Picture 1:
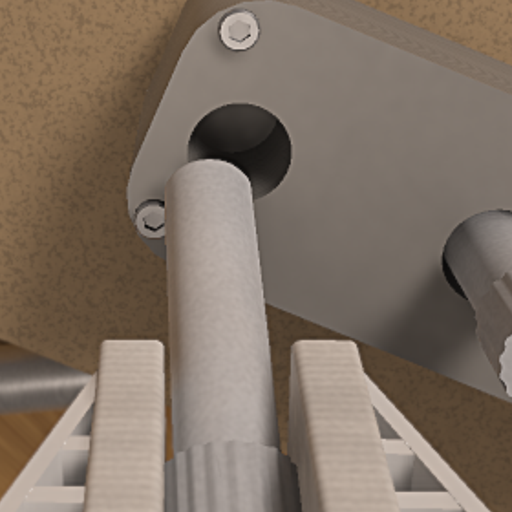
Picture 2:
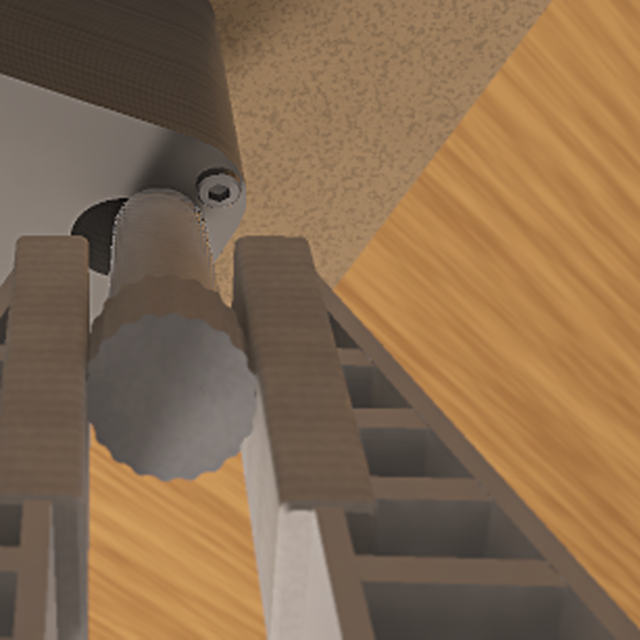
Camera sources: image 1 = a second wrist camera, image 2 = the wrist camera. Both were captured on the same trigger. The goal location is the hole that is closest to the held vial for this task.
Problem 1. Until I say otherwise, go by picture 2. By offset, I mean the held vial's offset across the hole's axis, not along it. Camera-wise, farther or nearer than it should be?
Nearer
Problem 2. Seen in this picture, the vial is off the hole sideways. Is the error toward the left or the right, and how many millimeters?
Toward the right, 5 mm
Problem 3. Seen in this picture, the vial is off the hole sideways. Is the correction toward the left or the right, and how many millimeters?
Toward the left, 5 mm
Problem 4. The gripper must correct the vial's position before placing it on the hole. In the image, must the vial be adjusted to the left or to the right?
To the left
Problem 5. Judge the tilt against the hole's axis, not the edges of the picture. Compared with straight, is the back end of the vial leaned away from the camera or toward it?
Toward the camera
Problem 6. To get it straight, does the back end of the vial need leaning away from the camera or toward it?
Away from the camera
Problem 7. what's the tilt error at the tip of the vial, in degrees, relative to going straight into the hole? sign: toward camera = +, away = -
-28°
